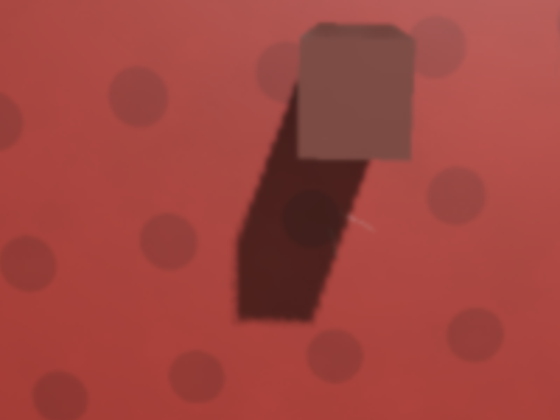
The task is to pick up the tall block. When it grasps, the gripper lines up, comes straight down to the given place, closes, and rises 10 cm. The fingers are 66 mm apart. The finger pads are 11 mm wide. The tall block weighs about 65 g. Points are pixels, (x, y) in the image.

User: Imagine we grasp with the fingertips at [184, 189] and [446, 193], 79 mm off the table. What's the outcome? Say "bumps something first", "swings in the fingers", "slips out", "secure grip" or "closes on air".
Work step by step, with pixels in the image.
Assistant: Way in: clear.
Between the pads: nothing. They close 9 mm to the side of it.
Answer: closes on air
